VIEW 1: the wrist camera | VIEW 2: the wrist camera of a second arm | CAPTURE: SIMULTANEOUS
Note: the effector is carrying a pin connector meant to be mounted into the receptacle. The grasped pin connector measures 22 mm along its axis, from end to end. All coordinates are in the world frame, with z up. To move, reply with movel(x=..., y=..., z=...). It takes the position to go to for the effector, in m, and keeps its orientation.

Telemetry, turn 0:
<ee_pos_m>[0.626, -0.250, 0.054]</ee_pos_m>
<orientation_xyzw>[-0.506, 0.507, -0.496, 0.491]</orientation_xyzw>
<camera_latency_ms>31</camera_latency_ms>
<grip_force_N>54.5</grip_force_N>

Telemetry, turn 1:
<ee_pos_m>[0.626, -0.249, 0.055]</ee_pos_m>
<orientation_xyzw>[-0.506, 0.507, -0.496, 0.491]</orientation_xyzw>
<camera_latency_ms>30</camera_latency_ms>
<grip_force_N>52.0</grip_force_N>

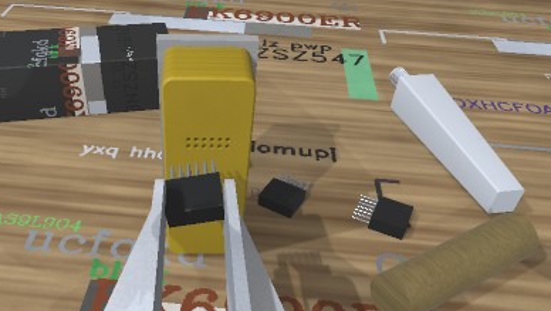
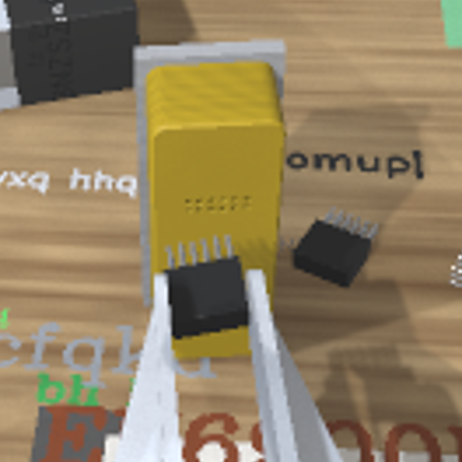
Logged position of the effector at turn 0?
[0.626, -0.250, 0.054]
